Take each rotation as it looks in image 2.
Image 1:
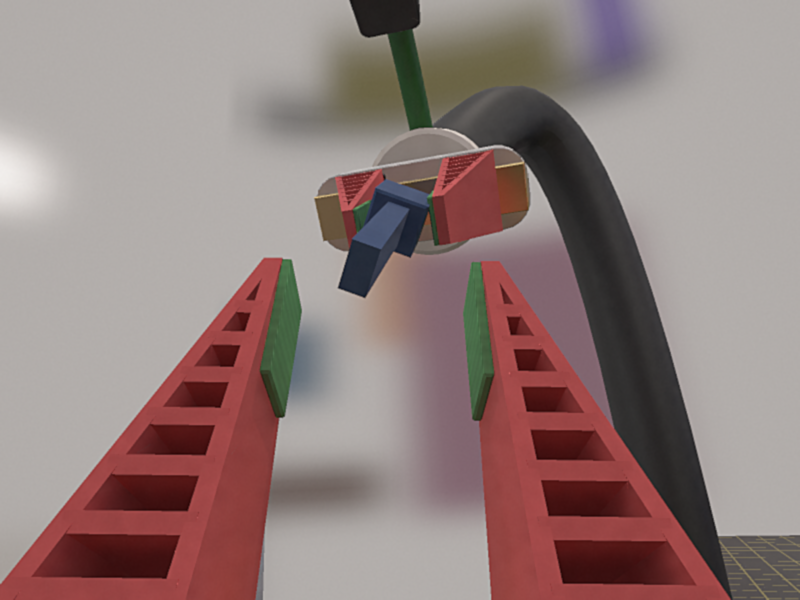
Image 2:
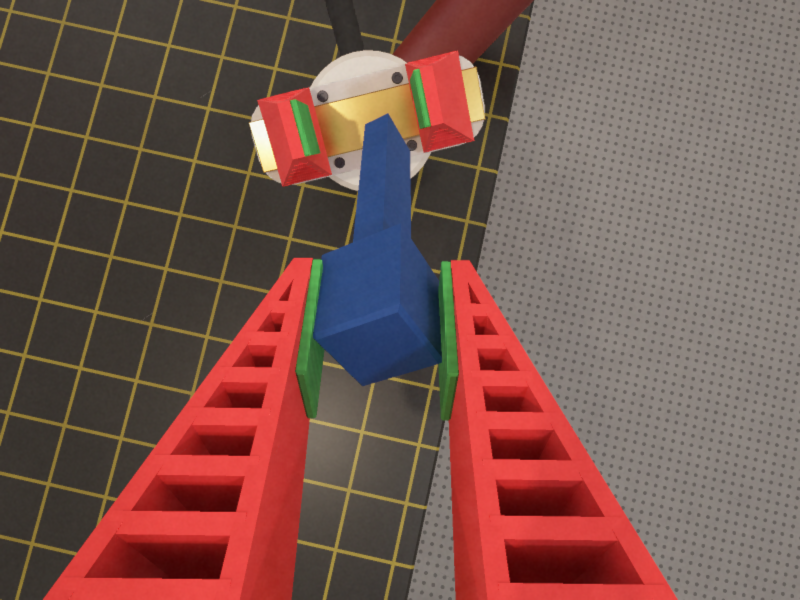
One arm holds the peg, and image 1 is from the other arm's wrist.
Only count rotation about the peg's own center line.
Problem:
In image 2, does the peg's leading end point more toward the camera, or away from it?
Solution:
Away
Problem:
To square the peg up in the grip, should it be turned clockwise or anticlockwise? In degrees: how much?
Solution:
28° clockwise
